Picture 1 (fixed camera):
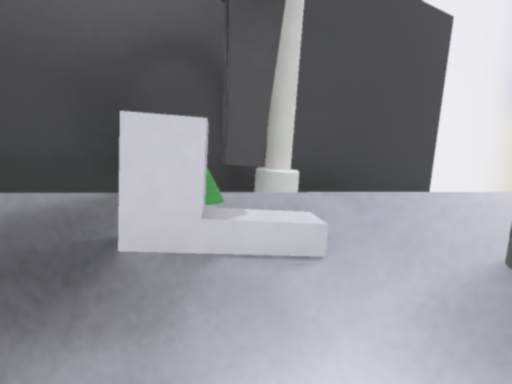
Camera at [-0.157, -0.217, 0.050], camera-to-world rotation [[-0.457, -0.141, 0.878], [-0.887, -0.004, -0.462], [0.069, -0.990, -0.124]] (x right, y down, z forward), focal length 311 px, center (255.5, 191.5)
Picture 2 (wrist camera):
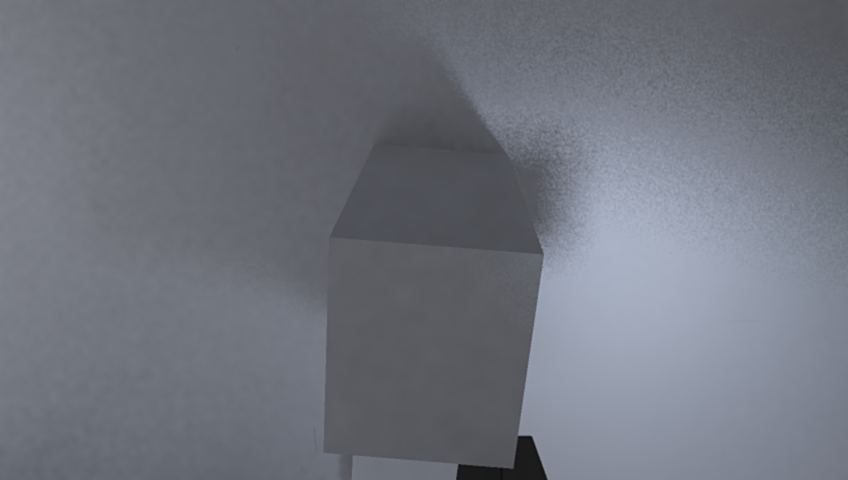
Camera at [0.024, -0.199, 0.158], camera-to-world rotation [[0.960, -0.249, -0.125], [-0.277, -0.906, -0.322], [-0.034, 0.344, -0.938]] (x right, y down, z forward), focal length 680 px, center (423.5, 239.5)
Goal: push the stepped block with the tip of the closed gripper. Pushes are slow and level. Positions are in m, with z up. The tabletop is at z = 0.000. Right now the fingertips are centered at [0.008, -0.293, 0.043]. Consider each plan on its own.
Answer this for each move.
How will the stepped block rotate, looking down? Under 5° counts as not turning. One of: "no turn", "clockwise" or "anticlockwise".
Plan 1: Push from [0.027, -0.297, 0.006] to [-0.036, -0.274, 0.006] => clockwise
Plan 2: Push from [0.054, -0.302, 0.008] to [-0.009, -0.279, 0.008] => clockwise
